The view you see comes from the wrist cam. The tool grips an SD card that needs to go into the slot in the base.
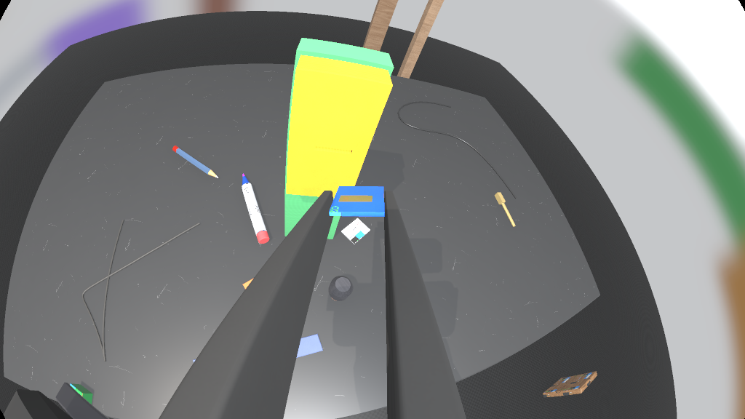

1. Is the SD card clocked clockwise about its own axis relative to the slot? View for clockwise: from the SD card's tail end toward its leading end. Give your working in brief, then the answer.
Across its leading end, its midline runs from (339, 187) to (383, 188)
Matched to the slot, that would run from (339, 182) to (382, 193)
So it's rolled about 15° counterclockwise
Answer: no
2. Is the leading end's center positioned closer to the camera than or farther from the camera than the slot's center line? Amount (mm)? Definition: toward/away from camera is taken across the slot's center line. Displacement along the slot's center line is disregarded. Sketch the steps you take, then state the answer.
Leading end at (361, 187), slot at (333, 150)
Gap along the axis ≈ 45.2 mm
Pushed straight in, it lands at (357, 133)
Its miss has a component of 15.4 px closer to the camera
Scale that way ≈ 1.11 px/mm
Offset = 15.4 / 1.11 = 13.9 mm
Answer: 13.9 mm closer
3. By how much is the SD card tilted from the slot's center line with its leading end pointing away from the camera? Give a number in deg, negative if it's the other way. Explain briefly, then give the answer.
If it were straight, the SD card would be seen about 52° from end-on
It's seen about 21° from end-on
Its tail end leans 52 - 21 = 31° closer to the camera, so its leading end points farther from the camera
Answer: +31
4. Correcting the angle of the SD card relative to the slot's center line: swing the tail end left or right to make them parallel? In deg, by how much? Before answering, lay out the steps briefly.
Leading end at (361, 187)
30 mm back along its center line: (356, 212)
If it were straight, that would be at (365, 237)
The difference has a component of 8.5 px left
At about 2.2 px/mm, that's 8.5 / 2.2 = 3.9 mm
Its tail end leans asin(3.9 / 30) = 7° that way, so its leading end points right
Answer: 7° right
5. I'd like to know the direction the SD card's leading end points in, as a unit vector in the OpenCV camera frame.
[0.02, -0.45, 0.90]
